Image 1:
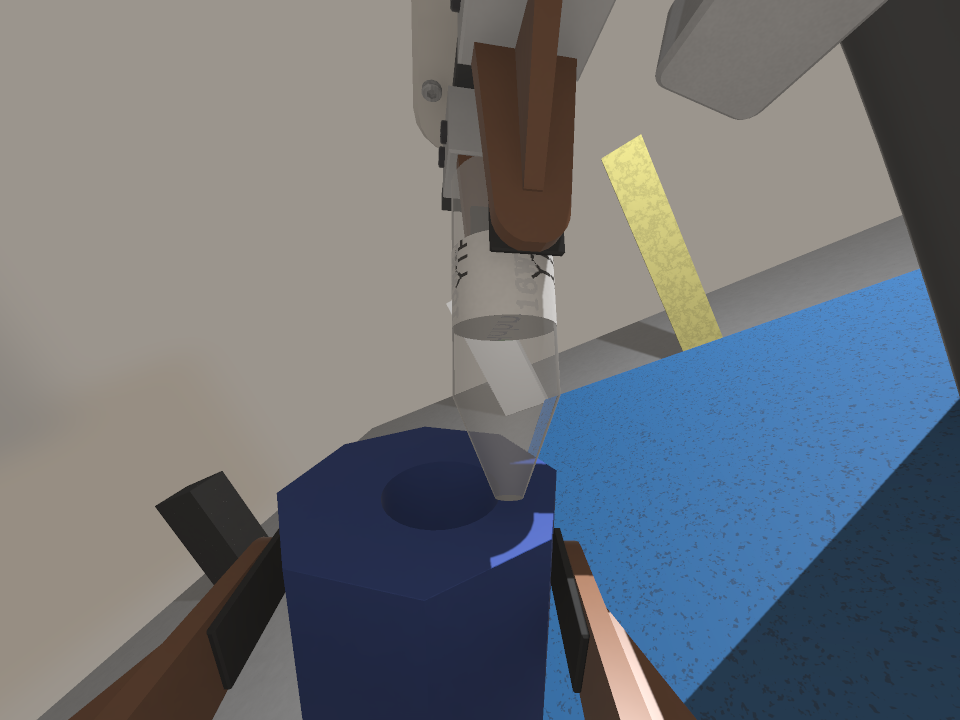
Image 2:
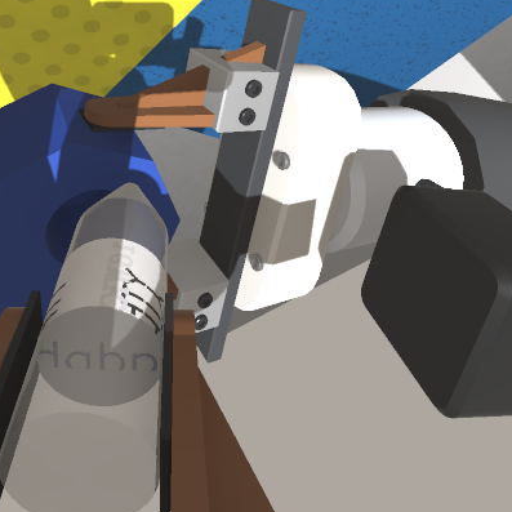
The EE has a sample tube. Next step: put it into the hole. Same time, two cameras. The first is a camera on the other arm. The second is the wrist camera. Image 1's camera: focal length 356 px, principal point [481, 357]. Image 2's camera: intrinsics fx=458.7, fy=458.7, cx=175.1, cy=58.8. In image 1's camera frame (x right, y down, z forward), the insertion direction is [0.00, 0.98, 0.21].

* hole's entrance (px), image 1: [441, 490]
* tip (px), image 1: [509, 497]
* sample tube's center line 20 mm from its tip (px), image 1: [505, 373]
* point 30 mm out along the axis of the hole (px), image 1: [437, 323]
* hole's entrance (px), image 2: [91, 229]
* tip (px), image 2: [130, 191]
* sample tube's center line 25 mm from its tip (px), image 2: [115, 271]
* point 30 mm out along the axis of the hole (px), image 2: [126, 338]
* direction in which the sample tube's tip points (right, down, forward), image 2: [0.01, -0.28, 0.96]
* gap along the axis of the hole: 2.9 mm
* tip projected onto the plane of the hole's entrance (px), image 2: [126, 184]
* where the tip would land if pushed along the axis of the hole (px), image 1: [508, 513]
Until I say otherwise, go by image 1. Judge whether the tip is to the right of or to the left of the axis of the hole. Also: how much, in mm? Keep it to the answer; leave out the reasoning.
11.4 mm right
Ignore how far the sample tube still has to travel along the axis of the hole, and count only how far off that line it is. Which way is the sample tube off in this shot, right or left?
It's off to the right.
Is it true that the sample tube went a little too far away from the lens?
No
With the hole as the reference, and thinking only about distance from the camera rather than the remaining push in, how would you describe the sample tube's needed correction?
Further from the camera
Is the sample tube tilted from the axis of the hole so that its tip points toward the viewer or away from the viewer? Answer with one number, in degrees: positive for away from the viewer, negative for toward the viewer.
-22
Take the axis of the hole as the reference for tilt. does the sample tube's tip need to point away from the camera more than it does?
yes
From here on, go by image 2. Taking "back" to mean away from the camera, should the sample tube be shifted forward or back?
back
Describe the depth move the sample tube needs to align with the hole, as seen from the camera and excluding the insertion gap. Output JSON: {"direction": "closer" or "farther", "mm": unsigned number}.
{"direction": "farther", "mm": 7.5}
